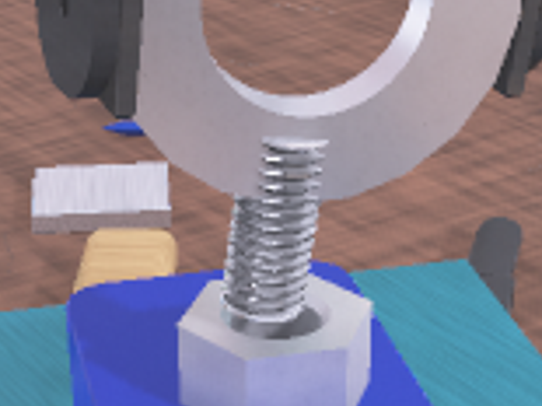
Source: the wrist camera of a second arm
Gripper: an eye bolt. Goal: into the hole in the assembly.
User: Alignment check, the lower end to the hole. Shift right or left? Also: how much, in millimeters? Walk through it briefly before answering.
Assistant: Lower end at [260, 305], hole at [275, 313]
Gap along the axis ≈ 1.9 mm
Pushed straight in, it lands at [260, 319]
Its miss has a component of 15.2 px left
Scale that way ≈ 8.47 px/mm
Offset = 15.2 / 8.47 = 1.8 mm
So: Right, 1.8 mm
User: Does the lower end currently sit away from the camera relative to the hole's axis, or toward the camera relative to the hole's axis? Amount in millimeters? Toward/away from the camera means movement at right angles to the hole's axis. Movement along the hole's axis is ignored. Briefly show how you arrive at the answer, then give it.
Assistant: Lower end at [260, 305], hole at [275, 313]
Gap along the axis ≈ 1.9 mm
Pushed straight in, it lands at [260, 319]
Its miss has a component of 6.1 px toward the camera
Scale that way ≈ 3.94 px/mm
Offset = 6.1 / 3.94 = 1.5 mm
So: Toward, 1.5 mm
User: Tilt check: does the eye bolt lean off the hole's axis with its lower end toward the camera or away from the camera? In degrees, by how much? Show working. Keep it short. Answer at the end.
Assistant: If it were straight, the eye bolt would be seen about 63° from end-on
It's seen about 64° from end-on
Its upper end leans 64 - 63 = 1° away from the camera, so its lower end points toward the camera
So: Toward, 1°
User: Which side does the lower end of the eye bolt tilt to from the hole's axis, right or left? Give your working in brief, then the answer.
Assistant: Lower end at [260, 305]
30 mm back along its center line: [301, 53]
If it were straight, that would be at [258, 52]
The difference has a component of 43.0 px right
At about 9.39 px/mm, that's 43.0 / 9.39 = 4.6 mm
Its upper end leans asin(4.6 / 30) = 9° that way, so its lower end points left
So: Left
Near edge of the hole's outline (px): [276, 334]
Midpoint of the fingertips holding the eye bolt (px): [293, 79]
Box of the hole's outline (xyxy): [229, 292, 321, 334]
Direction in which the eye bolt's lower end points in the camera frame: [-0.13, 0.82, 0.55]
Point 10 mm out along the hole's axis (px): [275, 235]
